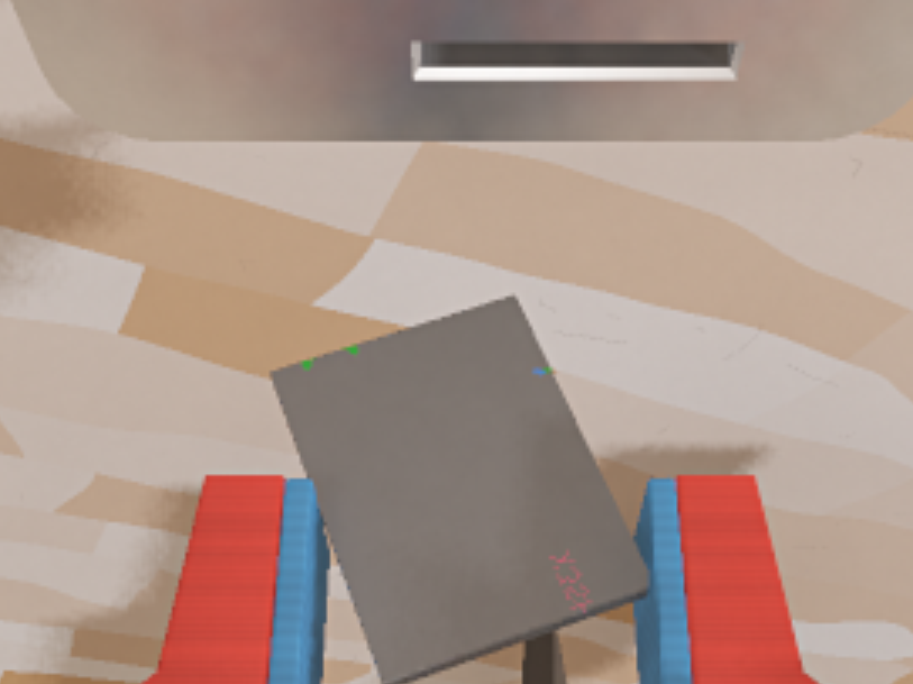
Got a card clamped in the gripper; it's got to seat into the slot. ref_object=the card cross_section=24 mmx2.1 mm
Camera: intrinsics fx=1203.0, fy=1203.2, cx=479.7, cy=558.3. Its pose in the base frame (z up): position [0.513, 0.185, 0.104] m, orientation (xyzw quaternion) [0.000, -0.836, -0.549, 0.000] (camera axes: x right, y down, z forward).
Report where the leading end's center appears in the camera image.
(394, 337)
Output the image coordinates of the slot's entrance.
(576, 60)
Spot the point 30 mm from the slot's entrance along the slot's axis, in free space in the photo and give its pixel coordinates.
(590, 393)
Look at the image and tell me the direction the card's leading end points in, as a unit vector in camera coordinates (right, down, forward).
[-0.36, -0.85, 0.39]
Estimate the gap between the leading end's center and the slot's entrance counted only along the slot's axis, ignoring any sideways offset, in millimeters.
9.4 mm
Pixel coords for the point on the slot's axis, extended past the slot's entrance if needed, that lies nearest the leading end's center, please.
(580, 155)
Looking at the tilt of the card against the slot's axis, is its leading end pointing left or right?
left
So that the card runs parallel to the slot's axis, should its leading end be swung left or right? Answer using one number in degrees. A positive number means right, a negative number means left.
21
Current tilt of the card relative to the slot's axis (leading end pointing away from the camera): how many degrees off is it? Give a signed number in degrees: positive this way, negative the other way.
1
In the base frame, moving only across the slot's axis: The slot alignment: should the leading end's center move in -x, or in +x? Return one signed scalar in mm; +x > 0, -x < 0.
-15.5
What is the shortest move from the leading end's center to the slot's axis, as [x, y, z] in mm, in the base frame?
[-15.5, -24.0, 0.0]
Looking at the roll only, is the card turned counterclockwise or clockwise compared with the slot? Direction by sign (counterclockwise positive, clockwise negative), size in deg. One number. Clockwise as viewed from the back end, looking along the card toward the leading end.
0
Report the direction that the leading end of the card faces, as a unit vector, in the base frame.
[0.36, 0.02, -0.93]
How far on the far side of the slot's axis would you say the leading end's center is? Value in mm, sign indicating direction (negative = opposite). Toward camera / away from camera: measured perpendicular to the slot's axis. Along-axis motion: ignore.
24.1
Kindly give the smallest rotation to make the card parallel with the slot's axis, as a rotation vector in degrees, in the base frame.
[-1, 21, 0]
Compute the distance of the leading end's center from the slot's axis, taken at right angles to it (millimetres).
28.6 mm
